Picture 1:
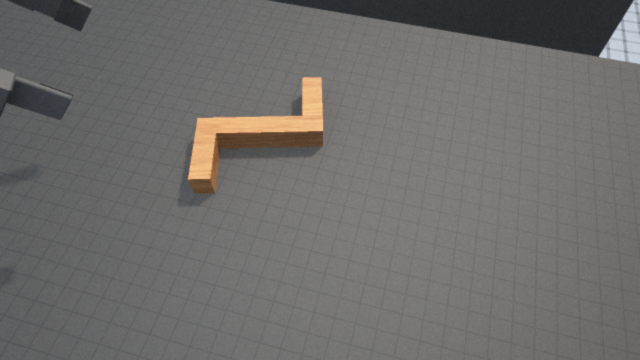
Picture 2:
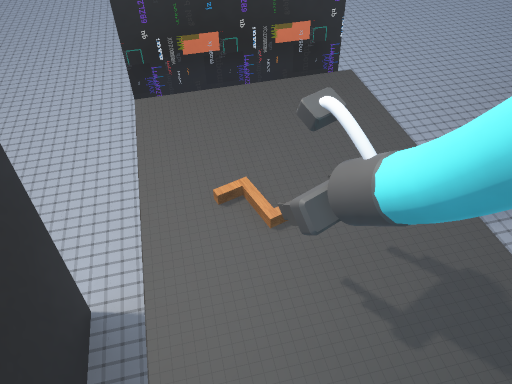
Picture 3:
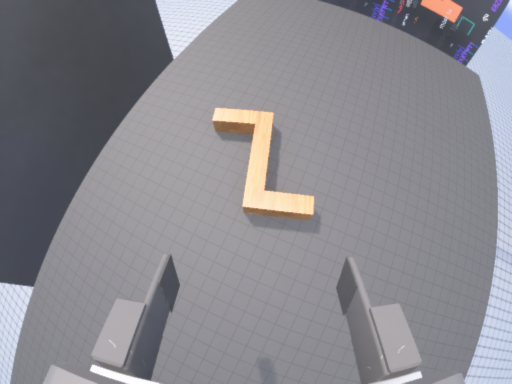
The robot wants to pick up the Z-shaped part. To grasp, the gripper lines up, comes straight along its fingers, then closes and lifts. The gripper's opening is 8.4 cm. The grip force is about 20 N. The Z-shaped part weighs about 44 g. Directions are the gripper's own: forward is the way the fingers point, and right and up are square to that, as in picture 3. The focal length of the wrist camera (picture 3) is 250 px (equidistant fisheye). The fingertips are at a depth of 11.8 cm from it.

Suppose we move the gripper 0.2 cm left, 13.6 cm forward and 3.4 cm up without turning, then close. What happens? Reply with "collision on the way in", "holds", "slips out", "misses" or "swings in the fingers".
misses
